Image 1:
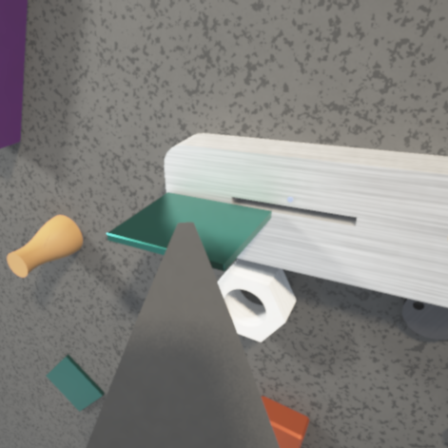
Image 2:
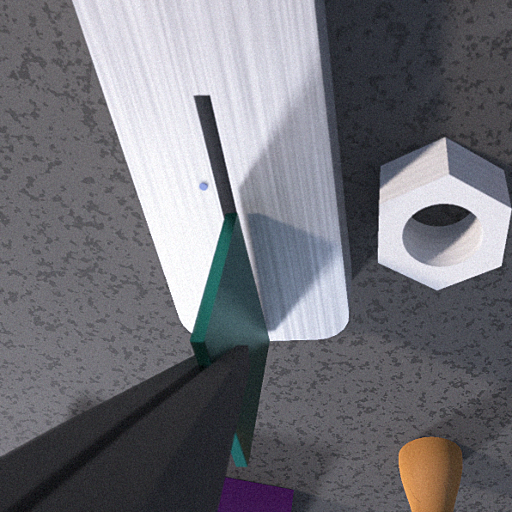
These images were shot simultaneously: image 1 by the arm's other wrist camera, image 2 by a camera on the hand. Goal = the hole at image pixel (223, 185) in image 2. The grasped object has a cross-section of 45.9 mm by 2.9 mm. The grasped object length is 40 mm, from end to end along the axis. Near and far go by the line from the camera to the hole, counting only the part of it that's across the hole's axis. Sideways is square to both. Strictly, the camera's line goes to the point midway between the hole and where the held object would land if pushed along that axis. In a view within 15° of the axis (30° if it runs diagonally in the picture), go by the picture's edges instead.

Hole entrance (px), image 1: [289, 210]
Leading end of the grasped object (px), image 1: [216, 204]
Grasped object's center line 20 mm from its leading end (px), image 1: [191, 225]
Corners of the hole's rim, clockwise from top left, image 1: [231, 196], [357, 217], [355, 226], [231, 204]
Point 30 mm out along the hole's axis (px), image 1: [261, 249]
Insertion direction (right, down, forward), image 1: [0.48, -0.44, 0.76]
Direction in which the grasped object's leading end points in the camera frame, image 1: [0.51, -0.43, 0.75]
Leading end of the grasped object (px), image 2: [249, 281]
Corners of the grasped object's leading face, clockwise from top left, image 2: [225, 212], [237, 212], [269, 339], [259, 340]
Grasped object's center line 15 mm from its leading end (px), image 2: [240, 324]
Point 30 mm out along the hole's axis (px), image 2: [195, 270]
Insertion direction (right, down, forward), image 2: [-0.01, -0.66, 0.75]
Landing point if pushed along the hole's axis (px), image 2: [250, 276]
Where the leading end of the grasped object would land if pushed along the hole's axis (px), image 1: [218, 202]
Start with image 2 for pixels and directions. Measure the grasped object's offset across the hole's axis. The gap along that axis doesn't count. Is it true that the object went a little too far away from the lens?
Yes
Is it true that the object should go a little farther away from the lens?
No
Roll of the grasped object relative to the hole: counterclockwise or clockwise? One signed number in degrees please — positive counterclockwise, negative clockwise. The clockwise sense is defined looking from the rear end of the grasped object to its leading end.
0
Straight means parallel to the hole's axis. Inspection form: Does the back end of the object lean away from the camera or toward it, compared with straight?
The back end leans 2° away from the camera.
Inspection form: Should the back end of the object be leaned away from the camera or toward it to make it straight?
The back end should be leaned 2° toward the camera.
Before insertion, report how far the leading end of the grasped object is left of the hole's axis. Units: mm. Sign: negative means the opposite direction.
-12.1
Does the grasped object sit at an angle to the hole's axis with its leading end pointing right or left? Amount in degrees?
1° left
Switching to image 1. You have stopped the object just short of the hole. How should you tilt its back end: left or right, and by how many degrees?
Right, 2°
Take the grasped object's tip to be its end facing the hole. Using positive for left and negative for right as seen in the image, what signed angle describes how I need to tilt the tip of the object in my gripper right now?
2°
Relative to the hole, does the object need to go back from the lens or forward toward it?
Forward toward the lens, 18.3 mm.
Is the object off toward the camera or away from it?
away
